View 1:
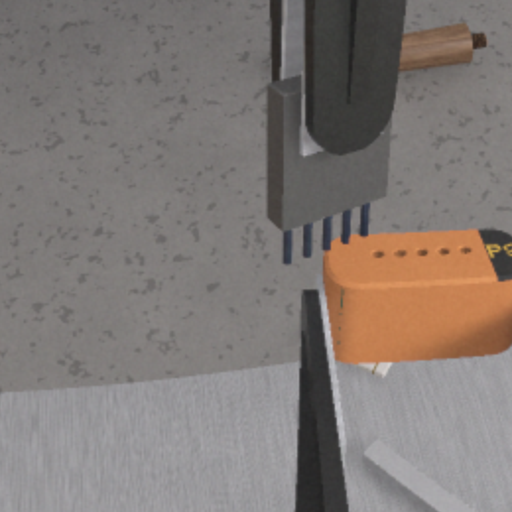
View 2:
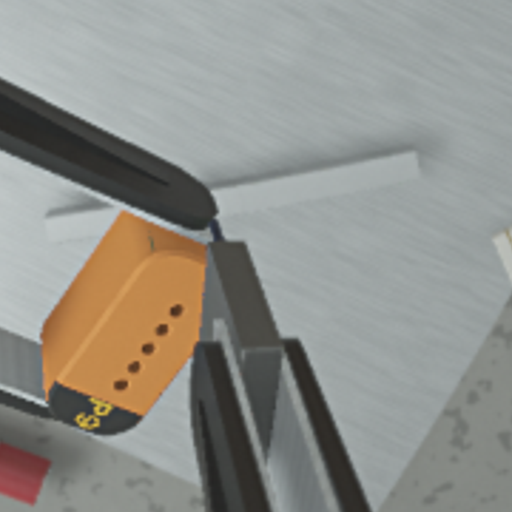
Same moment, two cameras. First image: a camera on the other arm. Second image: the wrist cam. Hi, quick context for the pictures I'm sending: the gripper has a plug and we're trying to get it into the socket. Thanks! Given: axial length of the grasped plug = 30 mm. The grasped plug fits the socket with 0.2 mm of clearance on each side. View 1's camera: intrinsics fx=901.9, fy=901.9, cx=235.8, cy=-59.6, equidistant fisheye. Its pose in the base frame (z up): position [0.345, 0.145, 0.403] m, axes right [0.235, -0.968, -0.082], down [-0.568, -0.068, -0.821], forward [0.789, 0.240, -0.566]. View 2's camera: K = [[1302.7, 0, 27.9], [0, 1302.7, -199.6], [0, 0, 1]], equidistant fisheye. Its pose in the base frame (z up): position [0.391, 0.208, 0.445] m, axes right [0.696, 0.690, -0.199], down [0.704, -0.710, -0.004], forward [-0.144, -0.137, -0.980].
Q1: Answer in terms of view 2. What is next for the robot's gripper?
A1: Roll the plug 28 degrees clockwise, as seen from its back end. Shift the plug 10.0 mm left and 11.4 mm away from the camera. Then push it straight in.
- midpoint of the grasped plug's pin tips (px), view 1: (326, 248)
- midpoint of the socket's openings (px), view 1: (421, 251)
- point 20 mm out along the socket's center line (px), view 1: (433, 141)
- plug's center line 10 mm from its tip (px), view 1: (328, 194)
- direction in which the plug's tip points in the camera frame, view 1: [0.01, 0.96, 0.28]
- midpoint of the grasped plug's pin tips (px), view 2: (209, 270)
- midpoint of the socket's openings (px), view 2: (149, 349)
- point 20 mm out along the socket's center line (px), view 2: (169, 447)
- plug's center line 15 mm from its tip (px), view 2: (230, 338)
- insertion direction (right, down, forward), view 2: [-0.04, -0.23, 0.97]
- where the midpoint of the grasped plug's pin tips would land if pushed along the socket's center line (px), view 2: (207, 263)
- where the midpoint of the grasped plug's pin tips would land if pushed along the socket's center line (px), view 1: (325, 257)

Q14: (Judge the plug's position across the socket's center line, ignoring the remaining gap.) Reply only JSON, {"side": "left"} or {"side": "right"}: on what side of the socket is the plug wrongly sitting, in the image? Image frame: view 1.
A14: {"side": "left"}

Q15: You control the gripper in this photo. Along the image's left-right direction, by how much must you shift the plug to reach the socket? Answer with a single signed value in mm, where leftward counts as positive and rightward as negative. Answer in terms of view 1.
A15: -14.8 mm
